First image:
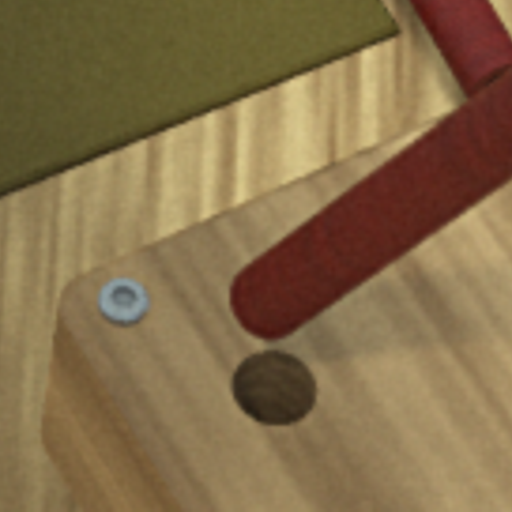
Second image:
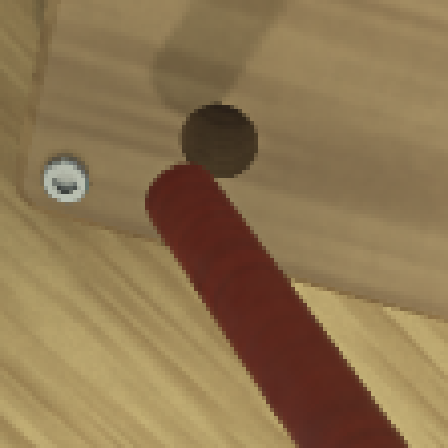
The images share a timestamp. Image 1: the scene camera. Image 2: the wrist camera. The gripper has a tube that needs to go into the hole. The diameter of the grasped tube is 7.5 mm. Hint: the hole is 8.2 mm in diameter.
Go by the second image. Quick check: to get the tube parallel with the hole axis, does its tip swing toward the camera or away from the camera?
toward

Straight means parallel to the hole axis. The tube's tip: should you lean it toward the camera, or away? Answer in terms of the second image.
toward

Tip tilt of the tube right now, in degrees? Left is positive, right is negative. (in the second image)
+21°

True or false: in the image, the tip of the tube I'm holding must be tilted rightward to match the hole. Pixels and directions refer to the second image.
True

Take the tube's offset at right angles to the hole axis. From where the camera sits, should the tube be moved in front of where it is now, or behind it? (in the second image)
in front

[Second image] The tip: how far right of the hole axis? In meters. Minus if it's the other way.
-0.0026

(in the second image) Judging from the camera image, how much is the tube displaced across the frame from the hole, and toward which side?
2.6 mm toward the left

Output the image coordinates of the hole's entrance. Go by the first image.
(274, 387)

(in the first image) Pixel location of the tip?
(266, 301)

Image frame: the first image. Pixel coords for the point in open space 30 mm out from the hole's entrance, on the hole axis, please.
(310, 216)

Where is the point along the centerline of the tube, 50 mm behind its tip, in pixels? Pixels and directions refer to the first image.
(497, 134)

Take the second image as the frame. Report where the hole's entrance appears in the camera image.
(219, 141)

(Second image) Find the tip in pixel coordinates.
(182, 199)

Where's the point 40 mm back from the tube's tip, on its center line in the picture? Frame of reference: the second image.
(317, 397)

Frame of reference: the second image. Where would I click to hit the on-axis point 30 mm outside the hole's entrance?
(195, 287)

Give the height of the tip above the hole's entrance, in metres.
0.0125 m

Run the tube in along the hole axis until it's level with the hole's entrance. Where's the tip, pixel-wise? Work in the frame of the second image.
(193, 143)

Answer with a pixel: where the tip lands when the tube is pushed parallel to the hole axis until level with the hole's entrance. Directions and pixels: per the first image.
(252, 370)
